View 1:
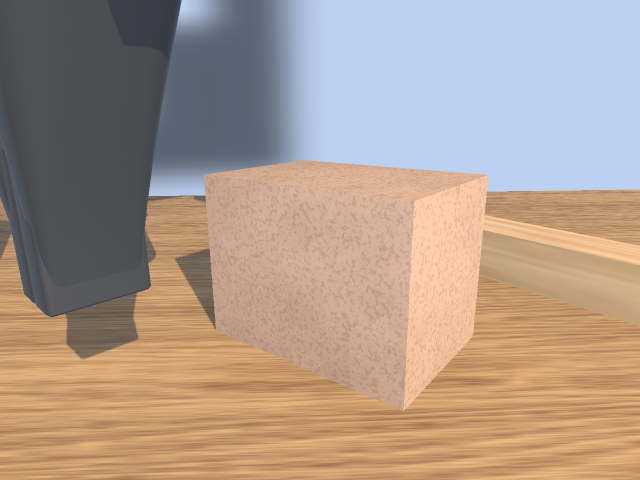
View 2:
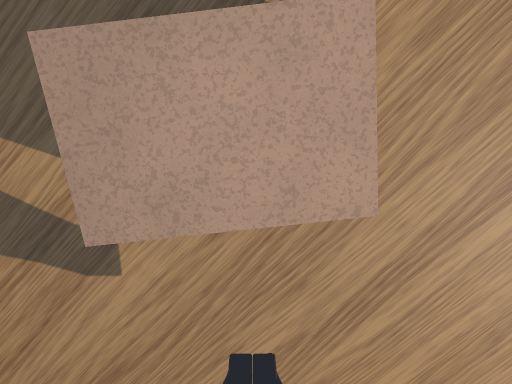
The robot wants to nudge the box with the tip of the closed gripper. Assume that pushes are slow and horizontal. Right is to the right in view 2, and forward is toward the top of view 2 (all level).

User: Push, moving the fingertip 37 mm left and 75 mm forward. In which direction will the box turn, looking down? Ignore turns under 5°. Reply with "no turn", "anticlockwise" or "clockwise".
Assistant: clockwise
